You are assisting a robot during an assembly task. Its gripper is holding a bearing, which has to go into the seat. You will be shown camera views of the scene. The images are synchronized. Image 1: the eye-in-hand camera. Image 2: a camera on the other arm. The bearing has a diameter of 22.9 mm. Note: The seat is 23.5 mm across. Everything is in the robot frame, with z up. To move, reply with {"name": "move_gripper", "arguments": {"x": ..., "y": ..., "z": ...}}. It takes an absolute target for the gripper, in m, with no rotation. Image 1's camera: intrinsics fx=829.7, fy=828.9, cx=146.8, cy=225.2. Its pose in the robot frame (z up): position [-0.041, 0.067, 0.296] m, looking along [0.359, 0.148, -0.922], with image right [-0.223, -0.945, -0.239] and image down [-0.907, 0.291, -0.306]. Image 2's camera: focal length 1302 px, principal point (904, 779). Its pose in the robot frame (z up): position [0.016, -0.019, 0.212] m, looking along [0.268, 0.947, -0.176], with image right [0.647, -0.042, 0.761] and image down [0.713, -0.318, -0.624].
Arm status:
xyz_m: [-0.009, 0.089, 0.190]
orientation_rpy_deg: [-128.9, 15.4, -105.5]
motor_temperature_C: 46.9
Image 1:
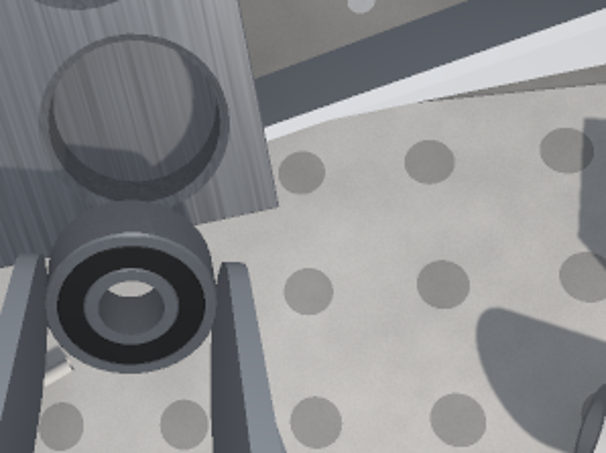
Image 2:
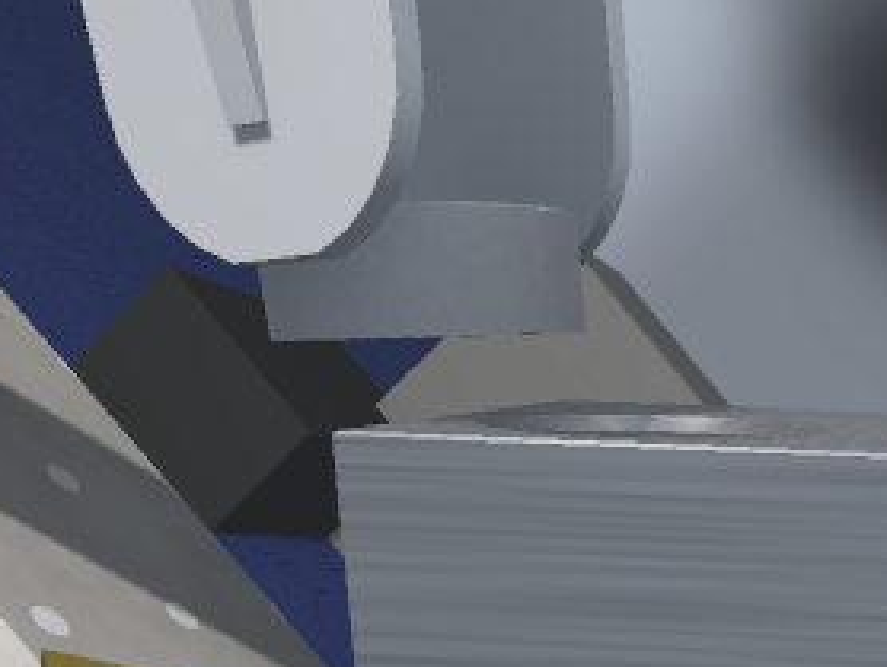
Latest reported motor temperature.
46.9 C

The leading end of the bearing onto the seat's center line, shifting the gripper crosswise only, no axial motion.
{"name": "move_gripper", "arguments": {"x": 0.003, "y": 0.082, "z": 0.203}}
